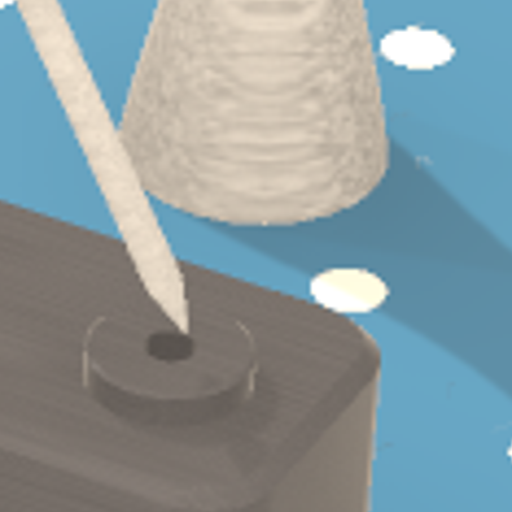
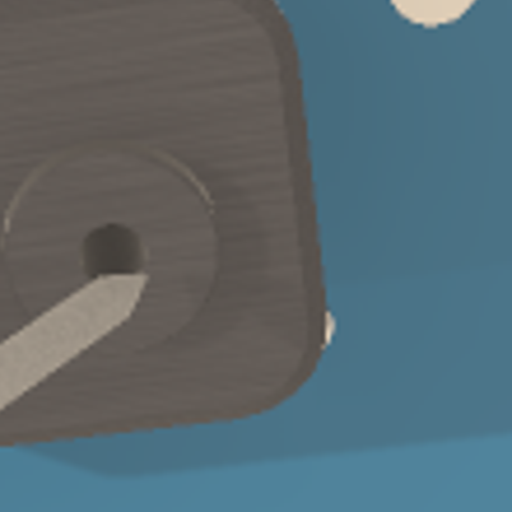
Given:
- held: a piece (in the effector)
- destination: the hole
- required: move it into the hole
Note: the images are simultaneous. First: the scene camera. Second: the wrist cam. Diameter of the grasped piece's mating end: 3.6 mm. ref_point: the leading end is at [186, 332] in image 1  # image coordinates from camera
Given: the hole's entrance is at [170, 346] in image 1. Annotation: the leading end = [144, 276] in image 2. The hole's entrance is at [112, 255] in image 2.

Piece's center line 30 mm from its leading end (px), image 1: [61, 55]
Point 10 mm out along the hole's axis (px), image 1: [175, 260]
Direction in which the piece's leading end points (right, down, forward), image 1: [0.39, 0.87, 0.30]
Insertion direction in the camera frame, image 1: [-0.05, 0.82, 0.57]
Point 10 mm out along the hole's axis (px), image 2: [120, 297]
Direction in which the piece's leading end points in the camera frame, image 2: [0.59, -0.27, 0.76]
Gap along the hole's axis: 3 mm
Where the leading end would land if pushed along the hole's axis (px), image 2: [141, 264]
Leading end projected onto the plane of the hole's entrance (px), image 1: [184, 357]
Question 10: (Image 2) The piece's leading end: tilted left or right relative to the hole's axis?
Right
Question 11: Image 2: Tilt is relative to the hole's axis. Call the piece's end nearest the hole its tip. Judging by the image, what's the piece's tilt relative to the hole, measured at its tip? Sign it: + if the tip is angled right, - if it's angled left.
30°
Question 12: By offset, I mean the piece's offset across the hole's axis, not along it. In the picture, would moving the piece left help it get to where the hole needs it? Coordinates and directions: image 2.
Yes
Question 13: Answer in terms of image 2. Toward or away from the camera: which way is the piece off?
Away from the camera
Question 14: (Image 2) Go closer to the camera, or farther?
Closer.
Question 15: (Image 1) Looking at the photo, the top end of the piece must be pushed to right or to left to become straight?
right
